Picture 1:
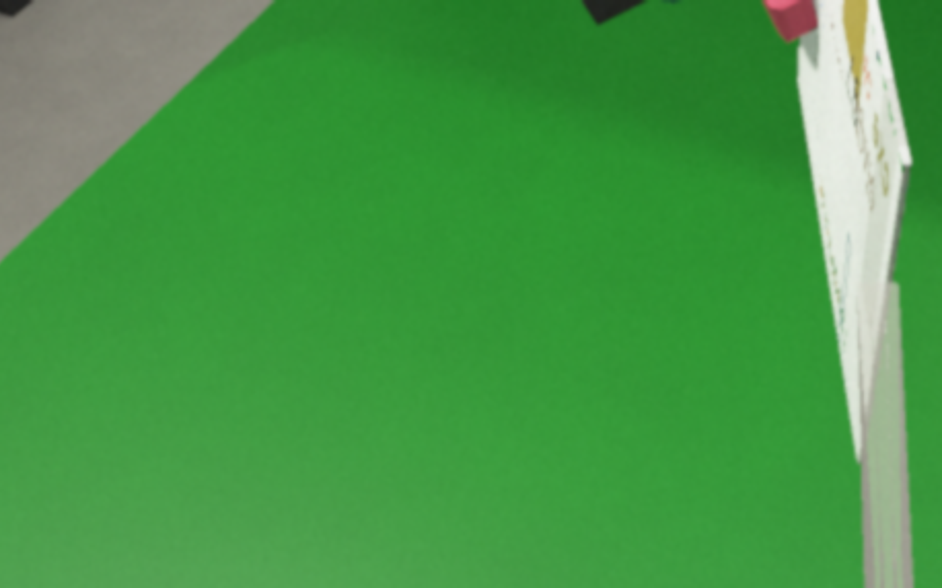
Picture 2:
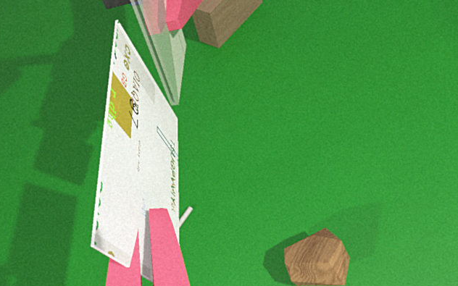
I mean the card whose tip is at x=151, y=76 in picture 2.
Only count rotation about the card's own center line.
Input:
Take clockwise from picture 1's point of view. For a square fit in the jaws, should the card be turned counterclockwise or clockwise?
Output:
Counterclockwise
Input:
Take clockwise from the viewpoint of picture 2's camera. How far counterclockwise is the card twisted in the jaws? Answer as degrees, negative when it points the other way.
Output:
26
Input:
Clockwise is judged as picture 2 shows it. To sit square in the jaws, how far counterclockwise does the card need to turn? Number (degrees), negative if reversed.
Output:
-26
